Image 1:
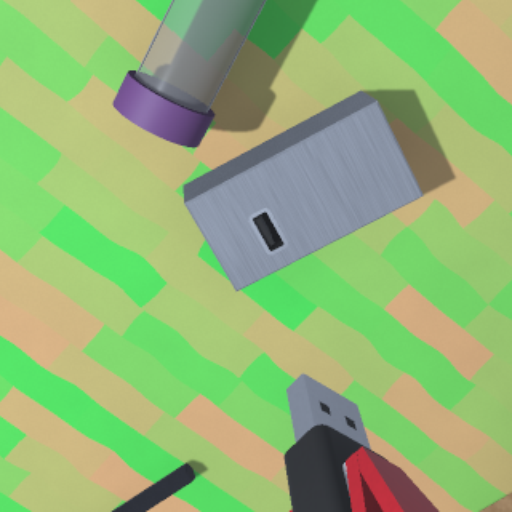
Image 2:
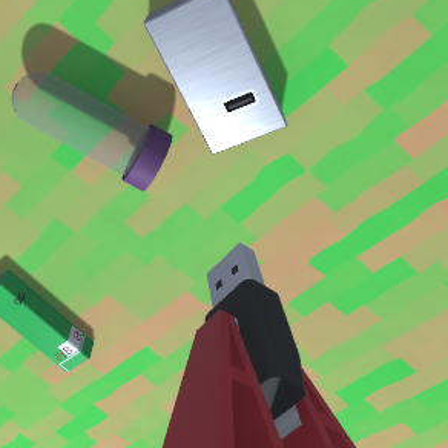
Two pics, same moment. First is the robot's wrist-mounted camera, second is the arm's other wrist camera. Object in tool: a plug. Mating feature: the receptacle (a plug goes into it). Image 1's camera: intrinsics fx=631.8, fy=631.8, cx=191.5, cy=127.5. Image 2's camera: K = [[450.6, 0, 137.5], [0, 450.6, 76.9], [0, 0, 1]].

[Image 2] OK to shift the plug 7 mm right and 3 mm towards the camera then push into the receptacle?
Not yet. Tilt the plug's back end 8.2 degrees left and 3.1 degrees towards the camera, pivoting on its tip. Twist it 25.6 degrees clockwise, as seen from its back end. Then make that move, and push it straight in.
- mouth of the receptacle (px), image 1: x=268, y=231
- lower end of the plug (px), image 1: x=321, y=396
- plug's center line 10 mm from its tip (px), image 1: x=334, y=447
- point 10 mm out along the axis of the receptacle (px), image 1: x=273, y=245
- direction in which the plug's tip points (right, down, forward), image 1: [0.00, -0.38, 0.93]
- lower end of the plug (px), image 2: x=229, y=262
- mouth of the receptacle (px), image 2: x=239, y=102
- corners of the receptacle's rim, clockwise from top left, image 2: x=222, y=103, x=251, y=91, x=256, y=101, x=227, y=112
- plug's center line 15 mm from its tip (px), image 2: x=243, y=318
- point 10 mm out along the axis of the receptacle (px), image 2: x=241, y=112
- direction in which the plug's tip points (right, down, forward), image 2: [0.00, -0.38, 0.93]
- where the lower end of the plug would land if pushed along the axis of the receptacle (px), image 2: x=221, y=109
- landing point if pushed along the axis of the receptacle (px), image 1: x=256, y=210
